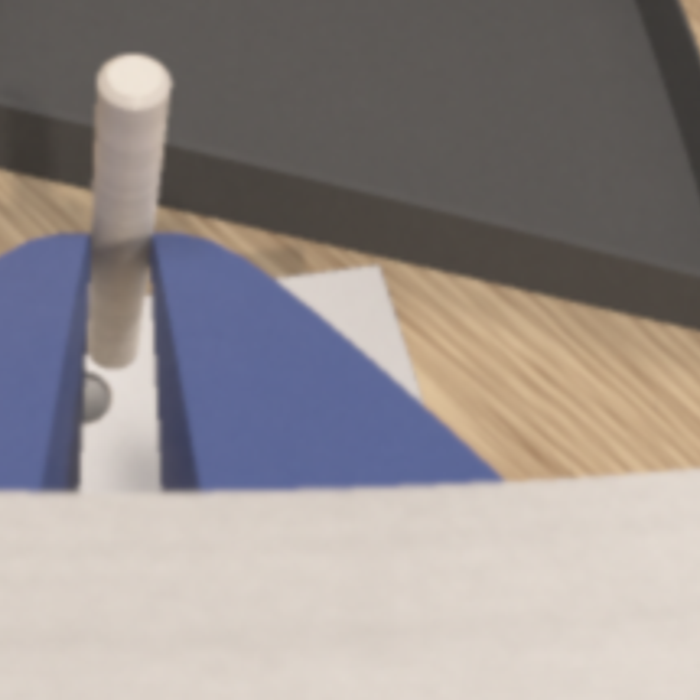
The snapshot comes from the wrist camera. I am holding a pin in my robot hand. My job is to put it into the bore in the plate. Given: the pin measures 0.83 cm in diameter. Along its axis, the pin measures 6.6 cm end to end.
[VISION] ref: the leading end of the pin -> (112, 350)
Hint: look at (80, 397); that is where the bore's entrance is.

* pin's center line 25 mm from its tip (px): (119, 267)
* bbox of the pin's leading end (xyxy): [93, 333, 131, 367]
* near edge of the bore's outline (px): (80, 423)
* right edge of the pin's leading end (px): (131, 350)
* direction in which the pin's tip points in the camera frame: [-0.04, 0.58, 0.81]
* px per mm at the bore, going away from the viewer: 5.1
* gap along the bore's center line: 15.9 mm
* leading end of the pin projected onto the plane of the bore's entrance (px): (112, 396)
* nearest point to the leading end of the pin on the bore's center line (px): (79, 350)
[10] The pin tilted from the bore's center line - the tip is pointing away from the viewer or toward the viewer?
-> away
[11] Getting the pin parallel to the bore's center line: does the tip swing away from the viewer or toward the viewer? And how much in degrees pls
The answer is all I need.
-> 2° toward
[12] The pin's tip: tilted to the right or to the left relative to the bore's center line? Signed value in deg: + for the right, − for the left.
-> -2
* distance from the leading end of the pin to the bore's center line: 5.4 mm
